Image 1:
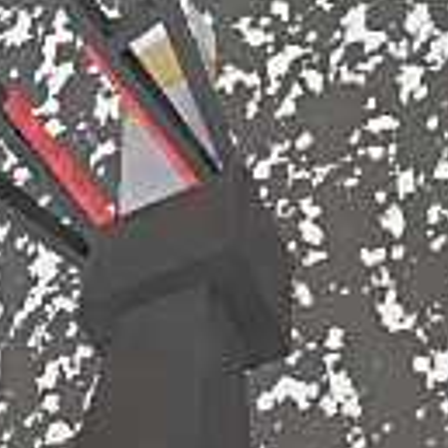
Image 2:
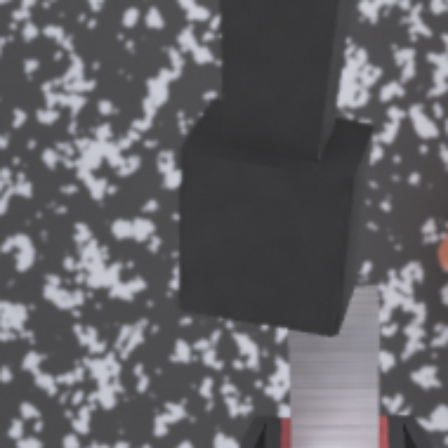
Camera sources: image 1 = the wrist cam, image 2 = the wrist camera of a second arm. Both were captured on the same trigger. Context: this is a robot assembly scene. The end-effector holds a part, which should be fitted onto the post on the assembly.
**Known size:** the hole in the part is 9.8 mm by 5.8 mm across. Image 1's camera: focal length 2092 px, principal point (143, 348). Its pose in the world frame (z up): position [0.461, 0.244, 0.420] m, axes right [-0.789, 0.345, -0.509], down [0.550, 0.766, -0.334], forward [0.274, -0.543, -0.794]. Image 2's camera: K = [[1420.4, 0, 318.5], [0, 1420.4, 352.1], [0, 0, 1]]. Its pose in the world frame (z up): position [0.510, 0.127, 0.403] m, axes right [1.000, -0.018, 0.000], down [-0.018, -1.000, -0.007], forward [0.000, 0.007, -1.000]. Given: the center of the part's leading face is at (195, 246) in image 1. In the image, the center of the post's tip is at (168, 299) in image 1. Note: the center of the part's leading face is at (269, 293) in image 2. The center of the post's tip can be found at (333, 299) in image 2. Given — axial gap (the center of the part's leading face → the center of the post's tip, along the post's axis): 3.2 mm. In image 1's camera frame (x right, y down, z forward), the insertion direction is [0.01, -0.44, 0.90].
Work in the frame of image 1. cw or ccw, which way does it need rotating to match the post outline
ccw

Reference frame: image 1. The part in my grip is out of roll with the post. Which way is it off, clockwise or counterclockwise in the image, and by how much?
Clockwise, by 11°.
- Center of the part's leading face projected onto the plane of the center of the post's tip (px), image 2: (270, 321)
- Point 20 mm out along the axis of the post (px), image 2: (331, 115)
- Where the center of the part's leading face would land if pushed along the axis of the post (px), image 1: (195, 232)

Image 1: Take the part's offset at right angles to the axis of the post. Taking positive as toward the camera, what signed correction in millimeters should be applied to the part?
-7 mm

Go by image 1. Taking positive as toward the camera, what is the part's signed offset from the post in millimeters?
+7 mm
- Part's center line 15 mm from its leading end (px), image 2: (278, 153)

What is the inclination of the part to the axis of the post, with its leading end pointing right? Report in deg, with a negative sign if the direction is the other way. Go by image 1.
4
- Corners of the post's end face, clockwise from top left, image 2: (288, 286), (378, 285), (379, 313), (287, 314)
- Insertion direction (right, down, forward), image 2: [0.01, 0.82, 0.57]
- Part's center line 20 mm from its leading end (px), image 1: (180, 350)
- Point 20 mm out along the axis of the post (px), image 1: (168, 395)

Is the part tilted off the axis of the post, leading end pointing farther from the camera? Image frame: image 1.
No

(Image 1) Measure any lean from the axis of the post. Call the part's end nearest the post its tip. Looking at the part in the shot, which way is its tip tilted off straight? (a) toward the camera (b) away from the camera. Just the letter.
a
